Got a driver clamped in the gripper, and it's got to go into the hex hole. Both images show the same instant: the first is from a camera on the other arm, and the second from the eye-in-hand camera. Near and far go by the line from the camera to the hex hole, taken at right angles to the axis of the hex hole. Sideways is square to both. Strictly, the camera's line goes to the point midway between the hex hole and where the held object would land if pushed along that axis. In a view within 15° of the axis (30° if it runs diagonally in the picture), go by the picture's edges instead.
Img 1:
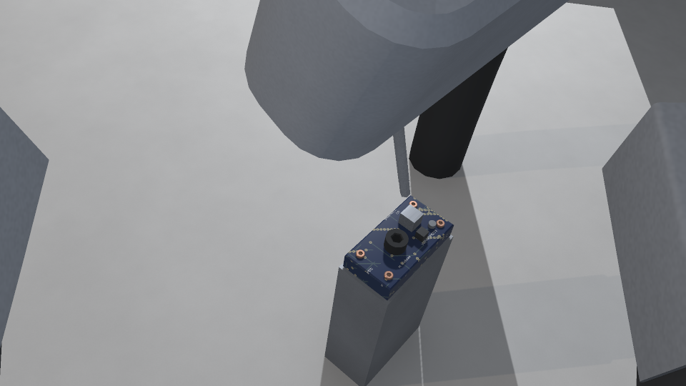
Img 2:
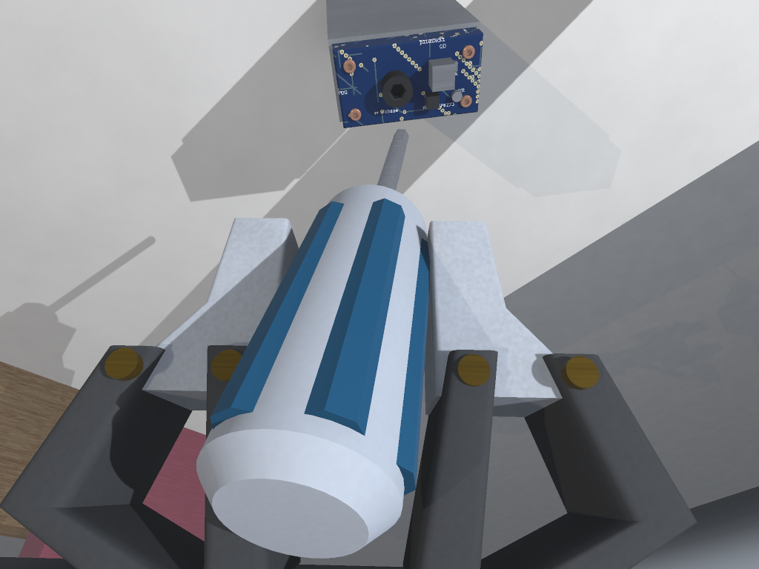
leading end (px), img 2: (401, 135)

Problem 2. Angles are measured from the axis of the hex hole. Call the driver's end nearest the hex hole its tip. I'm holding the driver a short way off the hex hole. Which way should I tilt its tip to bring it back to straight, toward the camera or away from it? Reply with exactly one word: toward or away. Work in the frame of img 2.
toward

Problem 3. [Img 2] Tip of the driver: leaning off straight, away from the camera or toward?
Away
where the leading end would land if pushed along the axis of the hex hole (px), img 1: (392, 242)

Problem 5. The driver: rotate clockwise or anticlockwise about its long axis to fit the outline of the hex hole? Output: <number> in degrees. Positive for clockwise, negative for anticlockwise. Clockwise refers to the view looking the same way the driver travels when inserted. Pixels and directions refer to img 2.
-5

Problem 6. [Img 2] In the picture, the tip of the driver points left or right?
right

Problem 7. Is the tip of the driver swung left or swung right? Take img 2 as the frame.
It's swung right.
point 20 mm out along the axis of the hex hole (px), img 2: (405, 112)
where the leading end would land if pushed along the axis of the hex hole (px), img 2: (388, 93)
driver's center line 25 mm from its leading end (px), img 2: (392, 165)
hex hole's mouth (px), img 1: (397, 237)
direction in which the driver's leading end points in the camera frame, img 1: [0.14, 0.57, 0.81]
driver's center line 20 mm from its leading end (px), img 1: (402, 167)
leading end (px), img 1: (405, 193)
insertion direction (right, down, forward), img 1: [-0.10, 0.64, 0.76]
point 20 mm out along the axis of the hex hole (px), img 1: (403, 213)
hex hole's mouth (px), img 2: (397, 92)

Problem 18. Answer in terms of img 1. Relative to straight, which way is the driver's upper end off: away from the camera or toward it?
Its upper end is off toward the camera.

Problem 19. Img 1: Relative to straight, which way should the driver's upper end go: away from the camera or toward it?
Its upper end should go away from the camera.
